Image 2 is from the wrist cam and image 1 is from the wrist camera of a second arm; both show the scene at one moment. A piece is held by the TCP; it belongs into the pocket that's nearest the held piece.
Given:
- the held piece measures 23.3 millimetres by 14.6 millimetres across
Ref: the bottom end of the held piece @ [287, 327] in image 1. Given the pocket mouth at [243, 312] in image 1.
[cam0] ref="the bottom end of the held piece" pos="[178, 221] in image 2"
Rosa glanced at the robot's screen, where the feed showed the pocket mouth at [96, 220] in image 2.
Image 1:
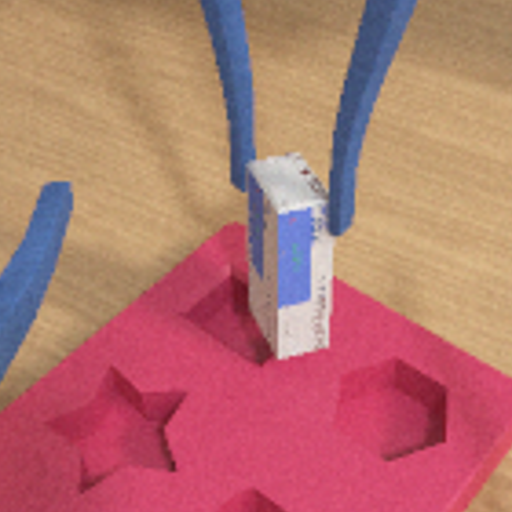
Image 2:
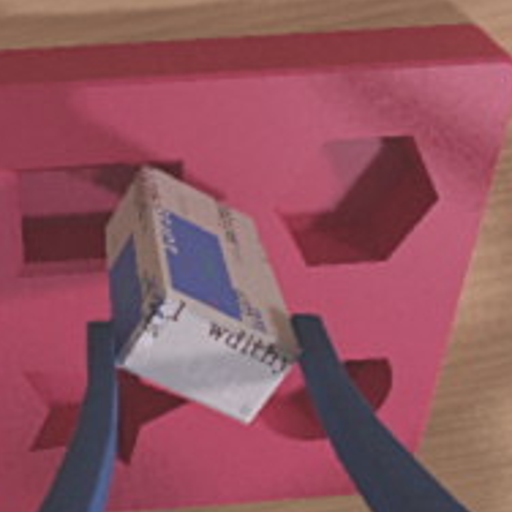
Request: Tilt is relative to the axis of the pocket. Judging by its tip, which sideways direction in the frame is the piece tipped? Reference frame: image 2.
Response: Right
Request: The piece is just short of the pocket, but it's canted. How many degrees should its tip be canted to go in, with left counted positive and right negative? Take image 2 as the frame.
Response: +2.3°
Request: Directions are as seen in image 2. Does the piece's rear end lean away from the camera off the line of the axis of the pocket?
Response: no
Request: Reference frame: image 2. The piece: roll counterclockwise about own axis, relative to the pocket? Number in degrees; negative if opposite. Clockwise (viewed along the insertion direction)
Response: -29.9
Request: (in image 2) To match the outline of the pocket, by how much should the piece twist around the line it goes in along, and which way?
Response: Anticlockwise, 29.9°.
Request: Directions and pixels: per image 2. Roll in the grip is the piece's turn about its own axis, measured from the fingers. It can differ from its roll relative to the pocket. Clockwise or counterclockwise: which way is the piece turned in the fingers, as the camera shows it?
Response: clockwise
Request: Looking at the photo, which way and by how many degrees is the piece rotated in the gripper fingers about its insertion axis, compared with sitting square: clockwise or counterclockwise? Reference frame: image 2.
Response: clockwise, 29.9°
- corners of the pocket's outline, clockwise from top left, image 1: [183, 310], [229, 269], [305, 315], [259, 360]
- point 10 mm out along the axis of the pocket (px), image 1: [241, 290]
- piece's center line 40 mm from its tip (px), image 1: [289, 210]
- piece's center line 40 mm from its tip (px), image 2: [201, 327]
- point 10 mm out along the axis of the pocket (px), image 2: [100, 249]
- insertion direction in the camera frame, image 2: [-0.08, -0.64, 0.77]
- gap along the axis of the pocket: 4 mm
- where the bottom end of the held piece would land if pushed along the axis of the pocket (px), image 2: [174, 210]
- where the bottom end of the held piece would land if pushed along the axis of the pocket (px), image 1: [287, 336]
